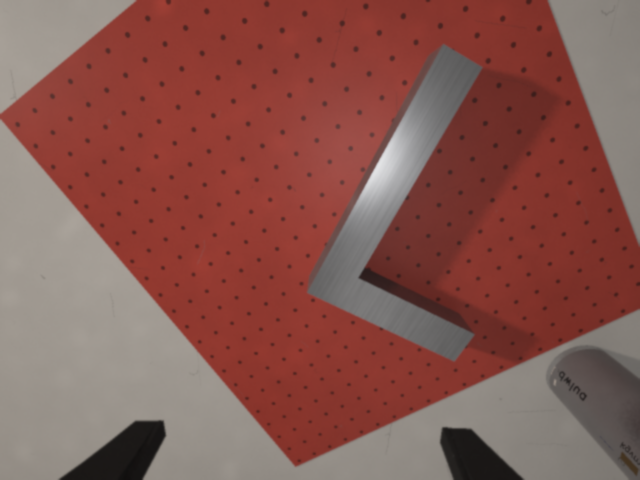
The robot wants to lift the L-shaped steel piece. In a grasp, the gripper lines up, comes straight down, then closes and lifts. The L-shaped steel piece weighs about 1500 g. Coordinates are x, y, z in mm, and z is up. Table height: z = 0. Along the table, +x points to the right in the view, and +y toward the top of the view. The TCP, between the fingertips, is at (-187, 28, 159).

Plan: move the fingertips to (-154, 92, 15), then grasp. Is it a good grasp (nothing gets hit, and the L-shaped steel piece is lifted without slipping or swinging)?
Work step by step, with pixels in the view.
Open fingertips: (301, 169) and (430, 170)
Their height above the table: 15 mm
Way in: clear.
The fingers overlap it by 14 mm from their tips.
Width at the pads: 28 mm
Once gripped, the pads press on it about 15° from head-on.
Weight: about 1500 g
Center of mass: (390, 235), 45 mm horizontally from the middle of where it's gripped
That's more twist than the pads can resist.
Answer: No.

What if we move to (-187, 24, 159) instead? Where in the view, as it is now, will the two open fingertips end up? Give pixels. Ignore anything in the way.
(167, 436) and (439, 443)

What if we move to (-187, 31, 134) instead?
(194, 364) and (420, 369)

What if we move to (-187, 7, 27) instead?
(256, 293) and (376, 295)

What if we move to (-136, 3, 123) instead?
(328, 405) and (526, 409)

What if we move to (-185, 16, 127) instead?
(210, 385) and (416, 389)

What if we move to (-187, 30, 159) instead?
(164, 420) and (441, 427)

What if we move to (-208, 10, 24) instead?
(226, 288) and (345, 290)
